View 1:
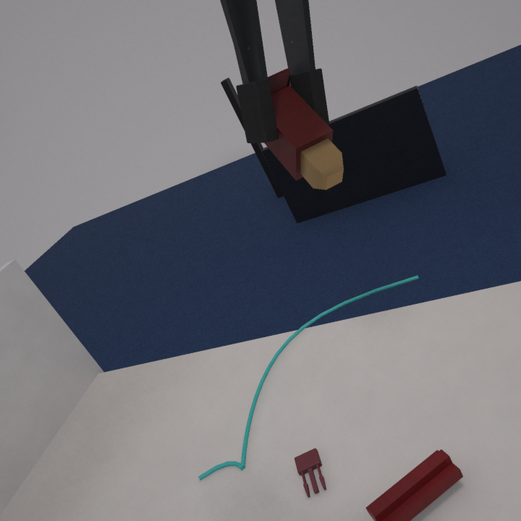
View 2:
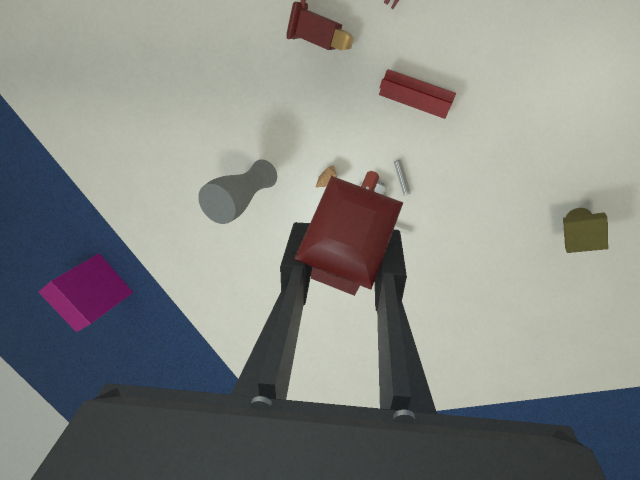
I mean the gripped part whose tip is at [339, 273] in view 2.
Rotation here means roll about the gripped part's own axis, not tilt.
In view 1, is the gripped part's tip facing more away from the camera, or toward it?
toward

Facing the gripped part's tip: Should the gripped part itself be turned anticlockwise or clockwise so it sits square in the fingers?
clockwise
